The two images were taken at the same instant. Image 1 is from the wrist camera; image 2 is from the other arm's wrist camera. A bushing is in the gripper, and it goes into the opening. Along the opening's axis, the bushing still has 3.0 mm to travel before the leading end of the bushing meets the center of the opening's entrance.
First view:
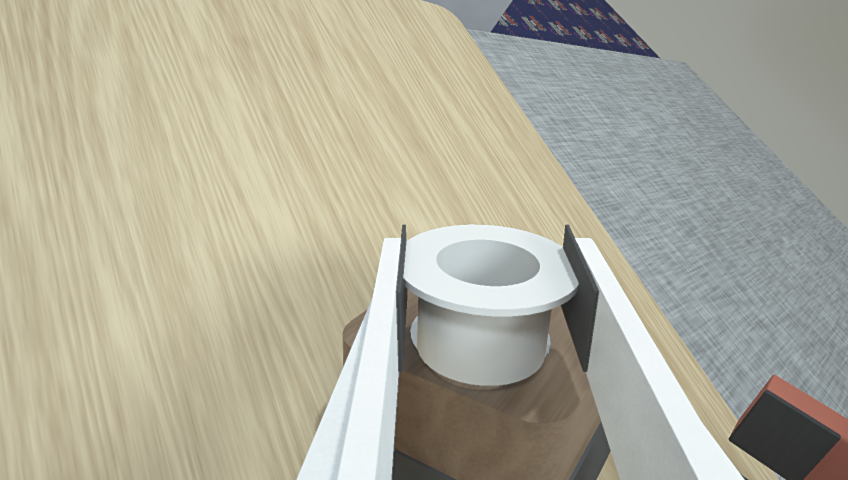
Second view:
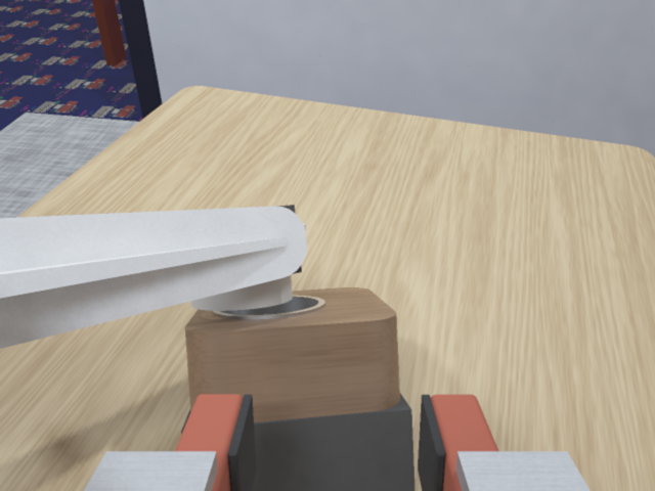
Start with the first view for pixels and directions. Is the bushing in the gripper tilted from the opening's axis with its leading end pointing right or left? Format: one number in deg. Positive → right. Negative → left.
0.2
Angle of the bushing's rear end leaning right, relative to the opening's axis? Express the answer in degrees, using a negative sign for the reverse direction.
-0.2
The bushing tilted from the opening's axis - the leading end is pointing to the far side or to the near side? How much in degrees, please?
near side, 0.1°
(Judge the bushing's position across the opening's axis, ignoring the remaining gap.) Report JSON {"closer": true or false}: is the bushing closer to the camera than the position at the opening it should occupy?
{"closer": true}
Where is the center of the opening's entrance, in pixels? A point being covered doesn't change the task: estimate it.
(480, 333)
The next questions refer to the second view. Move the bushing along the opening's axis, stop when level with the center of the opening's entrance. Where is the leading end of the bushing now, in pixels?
(242, 309)
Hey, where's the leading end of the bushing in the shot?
(242, 301)
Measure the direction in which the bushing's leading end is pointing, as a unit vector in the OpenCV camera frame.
[0.05, 1.00, 0.07]
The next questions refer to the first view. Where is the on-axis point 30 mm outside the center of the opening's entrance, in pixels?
(487, 244)
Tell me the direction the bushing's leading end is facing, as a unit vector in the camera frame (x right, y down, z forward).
[-0.04, 0.91, 0.42]
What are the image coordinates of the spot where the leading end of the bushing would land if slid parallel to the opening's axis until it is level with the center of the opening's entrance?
(479, 353)
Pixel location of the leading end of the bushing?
(480, 345)
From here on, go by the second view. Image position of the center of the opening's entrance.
(269, 304)
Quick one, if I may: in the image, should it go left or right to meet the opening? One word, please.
right
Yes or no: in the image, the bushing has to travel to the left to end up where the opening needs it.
No
